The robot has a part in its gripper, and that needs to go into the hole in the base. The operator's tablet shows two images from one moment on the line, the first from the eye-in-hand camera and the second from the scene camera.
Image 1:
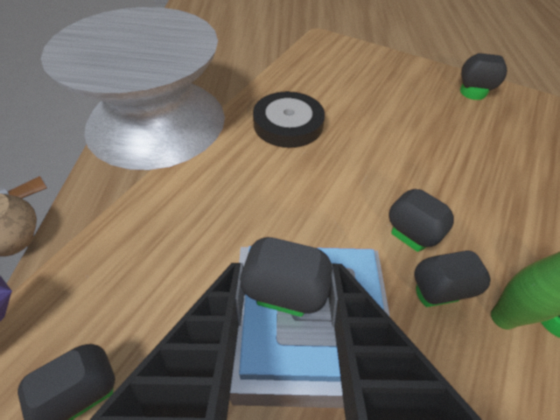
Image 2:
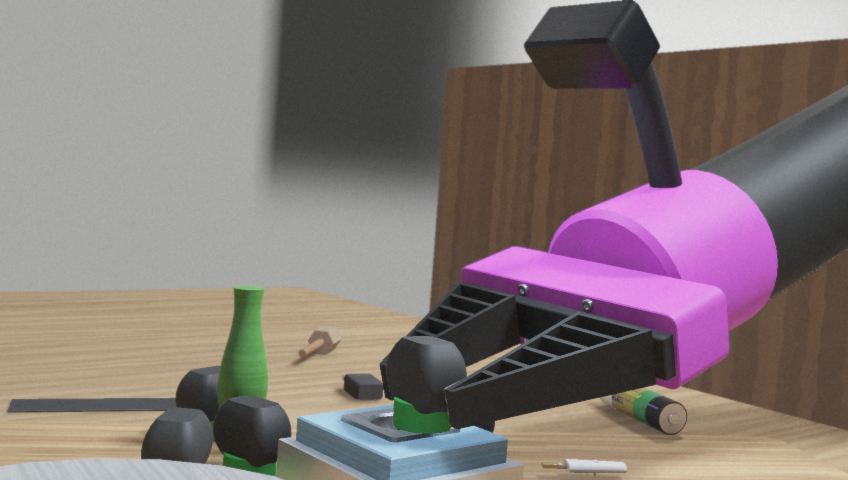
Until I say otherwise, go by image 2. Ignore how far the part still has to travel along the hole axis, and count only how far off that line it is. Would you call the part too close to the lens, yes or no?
Yes
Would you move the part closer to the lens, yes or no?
No
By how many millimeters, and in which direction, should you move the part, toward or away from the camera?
11.6 mm away from the camera
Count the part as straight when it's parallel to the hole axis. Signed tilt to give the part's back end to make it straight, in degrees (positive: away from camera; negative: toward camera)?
-1.7°
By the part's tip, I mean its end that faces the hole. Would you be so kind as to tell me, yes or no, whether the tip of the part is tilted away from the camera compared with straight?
No
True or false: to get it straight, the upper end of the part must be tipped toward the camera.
True
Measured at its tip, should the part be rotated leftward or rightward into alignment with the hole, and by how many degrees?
Leftward, 1.5°
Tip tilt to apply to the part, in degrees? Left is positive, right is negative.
+1.5°
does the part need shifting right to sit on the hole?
no
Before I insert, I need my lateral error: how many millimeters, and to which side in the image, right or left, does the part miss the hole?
8.2 mm, right
